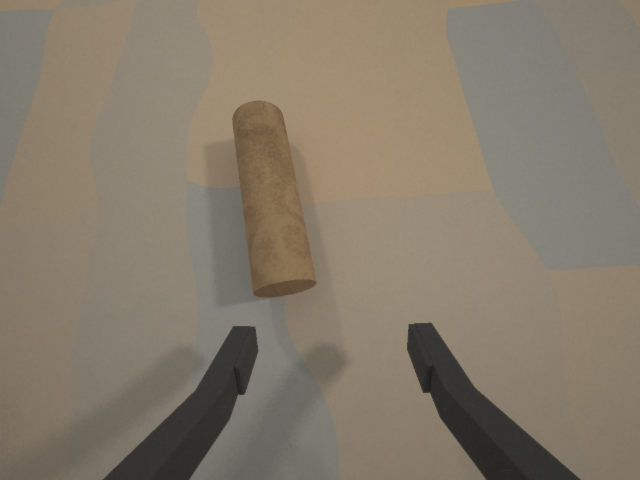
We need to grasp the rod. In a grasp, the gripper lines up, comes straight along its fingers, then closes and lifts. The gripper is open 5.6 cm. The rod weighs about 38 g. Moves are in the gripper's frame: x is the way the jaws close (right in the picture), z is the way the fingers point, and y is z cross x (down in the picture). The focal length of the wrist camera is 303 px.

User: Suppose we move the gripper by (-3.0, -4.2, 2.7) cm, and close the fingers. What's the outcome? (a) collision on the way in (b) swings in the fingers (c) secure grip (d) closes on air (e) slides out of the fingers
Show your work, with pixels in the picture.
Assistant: Open fingertips: (187, 213) and (322, 209)
Their height above the table: 3.8 cm
Way in: clear.
Between the pads: nothing. They close 0.7 cm short of it.
Answer: d

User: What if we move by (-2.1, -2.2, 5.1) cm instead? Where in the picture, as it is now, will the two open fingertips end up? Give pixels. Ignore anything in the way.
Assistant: (234, 239) and (343, 236)
